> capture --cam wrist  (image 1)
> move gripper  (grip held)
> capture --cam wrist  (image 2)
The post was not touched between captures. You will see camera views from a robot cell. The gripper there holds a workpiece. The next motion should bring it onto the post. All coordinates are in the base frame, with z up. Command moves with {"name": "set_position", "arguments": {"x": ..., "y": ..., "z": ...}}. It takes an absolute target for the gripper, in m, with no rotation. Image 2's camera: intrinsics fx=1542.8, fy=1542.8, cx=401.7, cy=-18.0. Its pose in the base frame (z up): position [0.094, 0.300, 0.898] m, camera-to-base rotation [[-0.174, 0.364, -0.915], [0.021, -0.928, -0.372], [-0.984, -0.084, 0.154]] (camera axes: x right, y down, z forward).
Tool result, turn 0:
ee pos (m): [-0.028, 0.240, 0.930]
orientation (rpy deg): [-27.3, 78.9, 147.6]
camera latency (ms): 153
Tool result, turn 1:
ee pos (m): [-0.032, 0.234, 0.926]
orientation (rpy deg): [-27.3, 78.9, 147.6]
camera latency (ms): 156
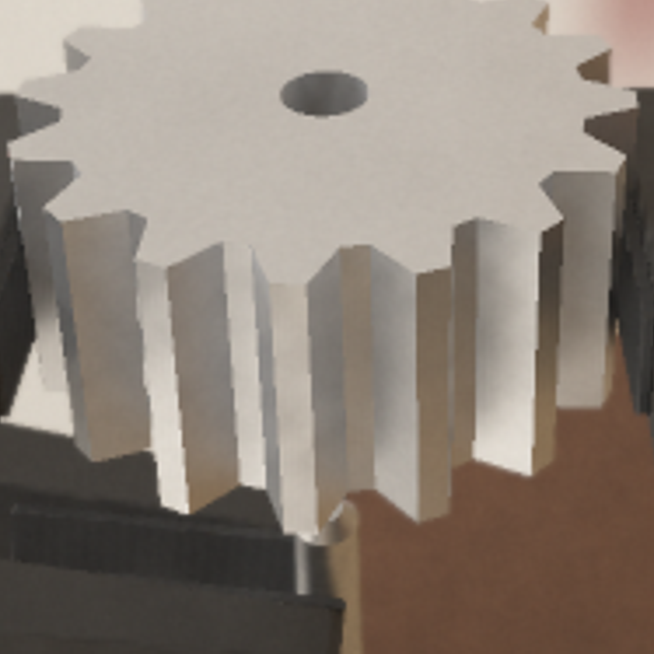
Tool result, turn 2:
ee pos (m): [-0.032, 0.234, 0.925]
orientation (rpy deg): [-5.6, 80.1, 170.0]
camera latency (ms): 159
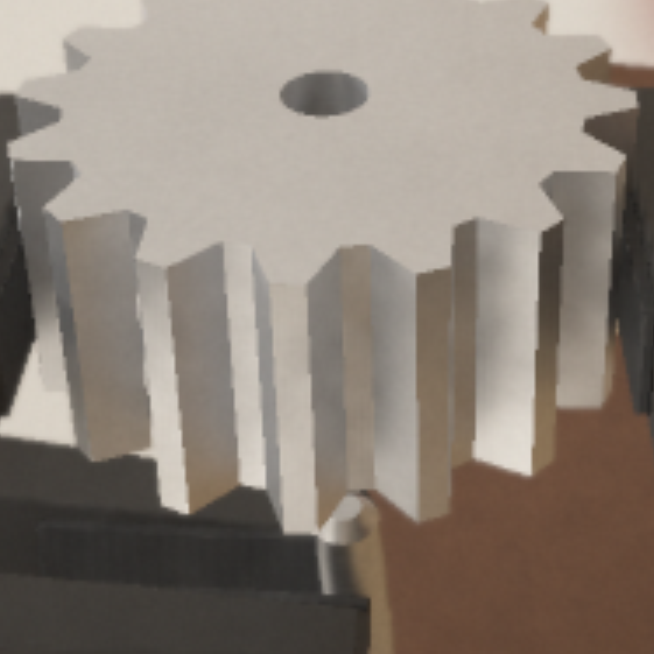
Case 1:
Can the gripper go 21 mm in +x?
{"name": "set_position", "arguments": {"x": -0.011, "y": 0.234, "z": 0.925}}
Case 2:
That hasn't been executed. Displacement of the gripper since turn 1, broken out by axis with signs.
[0.000, 0.000, -0.001]
